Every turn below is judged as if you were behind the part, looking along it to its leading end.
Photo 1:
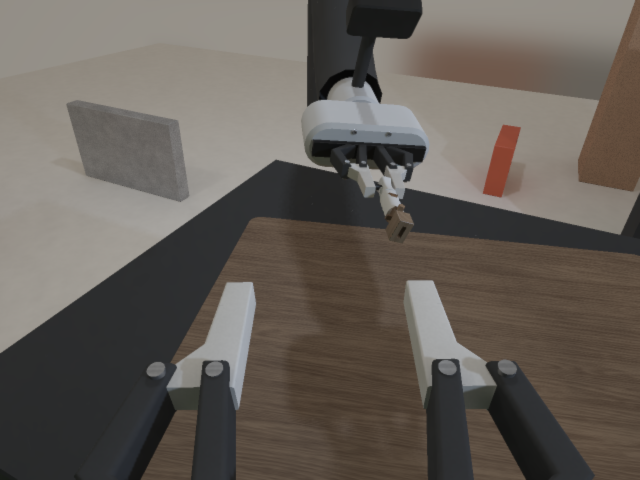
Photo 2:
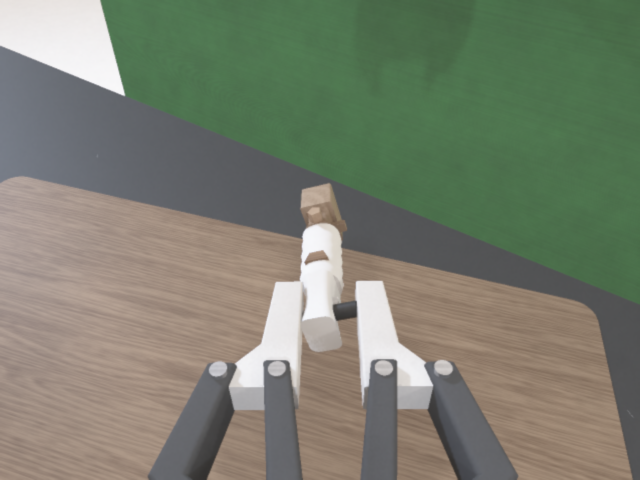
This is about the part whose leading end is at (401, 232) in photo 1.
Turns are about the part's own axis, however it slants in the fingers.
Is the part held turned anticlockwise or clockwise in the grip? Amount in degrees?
14° anticlockwise

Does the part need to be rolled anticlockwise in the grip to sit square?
no
